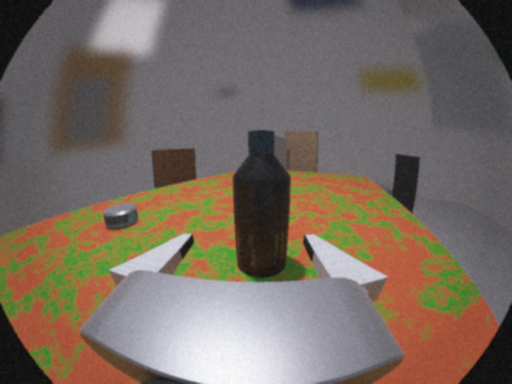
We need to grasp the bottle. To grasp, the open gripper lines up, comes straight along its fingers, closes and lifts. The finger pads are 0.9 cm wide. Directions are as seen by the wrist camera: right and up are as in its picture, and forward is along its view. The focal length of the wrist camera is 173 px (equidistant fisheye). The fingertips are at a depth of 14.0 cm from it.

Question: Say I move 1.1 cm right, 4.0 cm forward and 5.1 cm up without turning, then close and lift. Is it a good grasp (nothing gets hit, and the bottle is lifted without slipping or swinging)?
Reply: Yes

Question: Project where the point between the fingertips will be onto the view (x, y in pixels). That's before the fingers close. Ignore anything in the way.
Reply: [260, 181]

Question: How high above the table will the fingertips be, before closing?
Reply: 10.6 cm

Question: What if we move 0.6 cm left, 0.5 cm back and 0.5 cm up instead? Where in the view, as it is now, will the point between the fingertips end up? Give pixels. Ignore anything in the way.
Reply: [239, 235]

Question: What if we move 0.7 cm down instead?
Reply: [247, 247]

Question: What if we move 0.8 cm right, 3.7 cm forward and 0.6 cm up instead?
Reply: [256, 224]

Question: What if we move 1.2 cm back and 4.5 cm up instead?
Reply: [246, 185]

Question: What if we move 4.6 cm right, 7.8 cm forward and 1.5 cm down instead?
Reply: [286, 234]

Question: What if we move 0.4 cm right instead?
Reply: [252, 240]

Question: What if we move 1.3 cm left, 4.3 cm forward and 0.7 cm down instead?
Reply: [237, 235]

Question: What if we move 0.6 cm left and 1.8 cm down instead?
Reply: [240, 260]
